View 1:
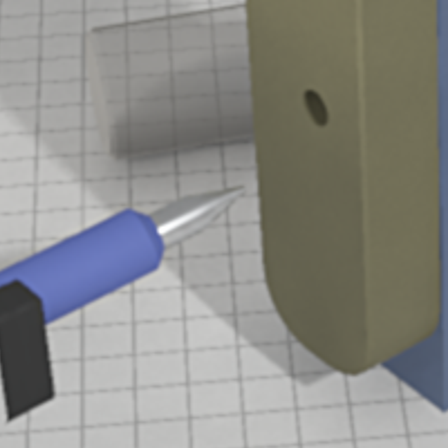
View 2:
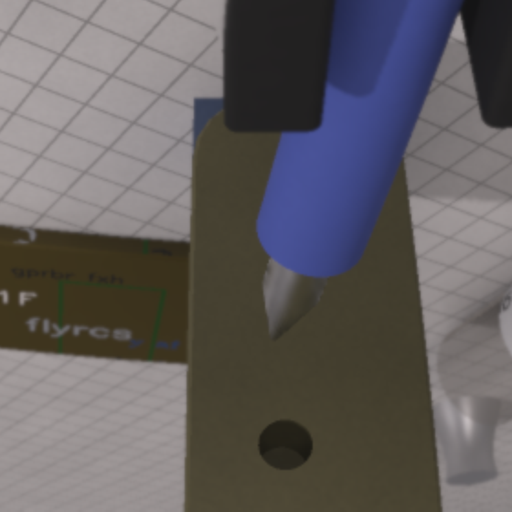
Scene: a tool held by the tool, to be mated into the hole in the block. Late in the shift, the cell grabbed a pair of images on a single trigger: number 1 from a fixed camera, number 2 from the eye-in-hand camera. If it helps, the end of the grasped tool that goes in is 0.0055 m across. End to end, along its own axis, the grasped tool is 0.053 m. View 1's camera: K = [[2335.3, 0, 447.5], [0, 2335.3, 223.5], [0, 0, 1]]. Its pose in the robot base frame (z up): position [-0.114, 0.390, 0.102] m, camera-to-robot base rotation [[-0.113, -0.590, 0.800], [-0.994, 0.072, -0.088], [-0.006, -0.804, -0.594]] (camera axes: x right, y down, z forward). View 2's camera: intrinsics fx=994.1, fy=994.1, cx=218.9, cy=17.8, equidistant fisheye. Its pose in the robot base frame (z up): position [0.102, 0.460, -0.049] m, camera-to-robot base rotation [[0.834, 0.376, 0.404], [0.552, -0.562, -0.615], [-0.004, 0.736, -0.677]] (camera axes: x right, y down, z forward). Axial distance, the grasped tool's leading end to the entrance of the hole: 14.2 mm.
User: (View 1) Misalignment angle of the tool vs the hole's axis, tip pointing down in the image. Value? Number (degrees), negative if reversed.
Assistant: -1
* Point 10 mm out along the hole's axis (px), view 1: [259, 134]
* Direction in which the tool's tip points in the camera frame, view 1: [0.84, -0.44, 0.31]
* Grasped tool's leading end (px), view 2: [274, 337]
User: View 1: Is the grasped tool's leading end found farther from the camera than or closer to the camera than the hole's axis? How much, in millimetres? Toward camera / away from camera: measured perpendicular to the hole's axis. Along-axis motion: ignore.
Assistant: 3 mm farther
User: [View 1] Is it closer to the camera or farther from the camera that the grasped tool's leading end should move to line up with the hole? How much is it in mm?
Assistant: 3 mm closer
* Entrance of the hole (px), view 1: [315, 108]
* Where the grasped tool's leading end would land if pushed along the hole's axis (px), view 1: [324, 150]
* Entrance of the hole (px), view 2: [285, 444]
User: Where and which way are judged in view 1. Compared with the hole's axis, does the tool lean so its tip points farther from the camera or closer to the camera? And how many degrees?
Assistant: 14° closer
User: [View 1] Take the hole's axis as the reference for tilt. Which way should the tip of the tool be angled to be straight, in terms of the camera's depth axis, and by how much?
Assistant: Away from the camera, 14°
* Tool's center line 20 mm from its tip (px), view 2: [321, 203]
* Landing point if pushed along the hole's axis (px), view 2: [269, 389]
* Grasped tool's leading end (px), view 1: [244, 188]
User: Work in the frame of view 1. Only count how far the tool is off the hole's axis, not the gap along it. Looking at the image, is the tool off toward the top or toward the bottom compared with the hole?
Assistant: It's off toward the bottom of the image.
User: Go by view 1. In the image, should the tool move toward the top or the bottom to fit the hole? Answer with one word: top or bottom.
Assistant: top
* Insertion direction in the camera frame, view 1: [0.76, -0.39, 0.52]
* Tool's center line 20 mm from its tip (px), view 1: [118, 250]
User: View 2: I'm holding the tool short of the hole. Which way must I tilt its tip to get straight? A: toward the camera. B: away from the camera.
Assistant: B
